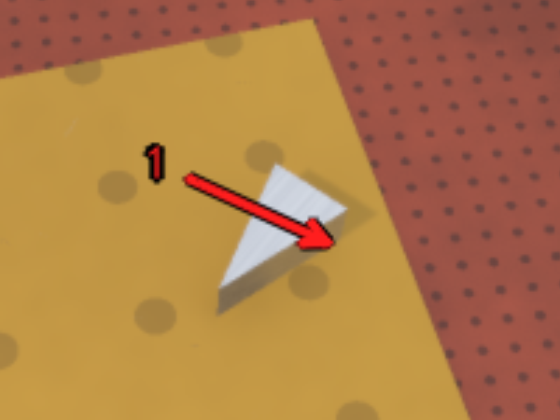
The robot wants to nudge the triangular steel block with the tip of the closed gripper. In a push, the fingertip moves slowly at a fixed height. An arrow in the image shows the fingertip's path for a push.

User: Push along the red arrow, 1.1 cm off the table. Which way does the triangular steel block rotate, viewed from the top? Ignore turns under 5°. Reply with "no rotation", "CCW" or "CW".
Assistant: CW
